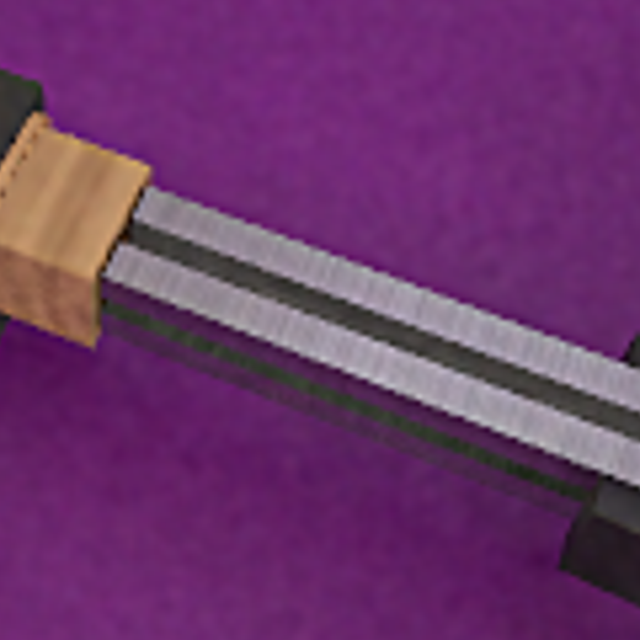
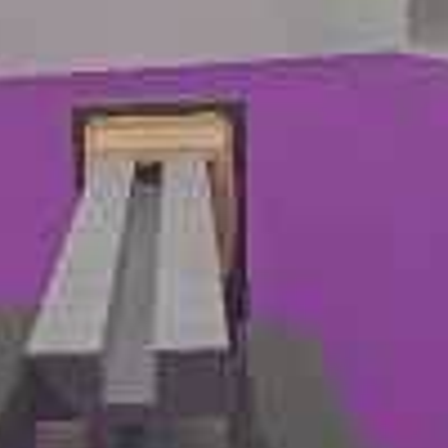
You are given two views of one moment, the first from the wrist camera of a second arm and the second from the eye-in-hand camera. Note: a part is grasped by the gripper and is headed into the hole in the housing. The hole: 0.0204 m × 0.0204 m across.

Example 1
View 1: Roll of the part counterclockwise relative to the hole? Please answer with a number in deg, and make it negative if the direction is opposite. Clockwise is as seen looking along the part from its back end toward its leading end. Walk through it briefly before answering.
Across its leading end, its midline runs from (101, 304) to (146, 216)
Matched to the hole, that would run from (101, 304) to (146, 216)
So it's rolled about 0°
Final answer: 0

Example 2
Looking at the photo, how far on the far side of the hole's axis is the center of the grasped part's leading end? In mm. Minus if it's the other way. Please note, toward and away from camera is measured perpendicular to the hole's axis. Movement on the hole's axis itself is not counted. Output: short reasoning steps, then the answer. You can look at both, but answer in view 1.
View 1: leading end at (124, 259), hole at (121, 258)
View 2: leading end at (152, 207), hole at (158, 215)
Let g be the gap along the axis, d the offset away from view 1's camera, and s the offset downward in view 1
s ≈ 0.1 mm
In view 1 it looks 0.6 mm out along the axis: 0.98 g + 0.19 d = 0.6
In view 2 it looks -1.5 mm out along the axis: 0.24 g + 0.8 d + 0.56 s = -1.5
Solving: g = 1.1 mm, d = -2.3 mm
Final answer: -2.3

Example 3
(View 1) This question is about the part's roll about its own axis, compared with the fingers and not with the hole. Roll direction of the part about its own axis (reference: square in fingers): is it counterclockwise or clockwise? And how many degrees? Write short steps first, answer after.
Across its leading end, its midline runs from (101, 304) to (146, 216)
Square in the fingers, that would run from (102, 301) to (146, 220)
So it's rolled about 7° counterclockwise
Final answer: 7° counterclockwise

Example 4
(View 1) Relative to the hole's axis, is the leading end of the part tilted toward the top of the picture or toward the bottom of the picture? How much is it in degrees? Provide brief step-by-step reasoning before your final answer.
Leading end at (124, 259)
50 mm back along its center line: (393, 364)
If it were straight, that would be at (393, 363)
The difference has a component of 0.7 px toward the bottom of the picture
At about 5.87 px/mm, that's 0.7 / 5.87 = 0.1 mm
Its back end leans asin(0.1 / 50) = 0° that way
Final answer: 0°
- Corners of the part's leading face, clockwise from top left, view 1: (148, 186), (144, 245), (101, 331), (102, 276)
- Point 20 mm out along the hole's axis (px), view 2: (156, 243)
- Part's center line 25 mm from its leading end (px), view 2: (149, 242)
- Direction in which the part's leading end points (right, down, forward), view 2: [0.00, -0.29, 0.96]
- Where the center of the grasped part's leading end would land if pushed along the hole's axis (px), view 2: (152, 206)
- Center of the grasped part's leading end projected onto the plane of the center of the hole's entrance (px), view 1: (119, 257)

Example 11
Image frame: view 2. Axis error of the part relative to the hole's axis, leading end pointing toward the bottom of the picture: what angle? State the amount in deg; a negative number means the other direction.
0
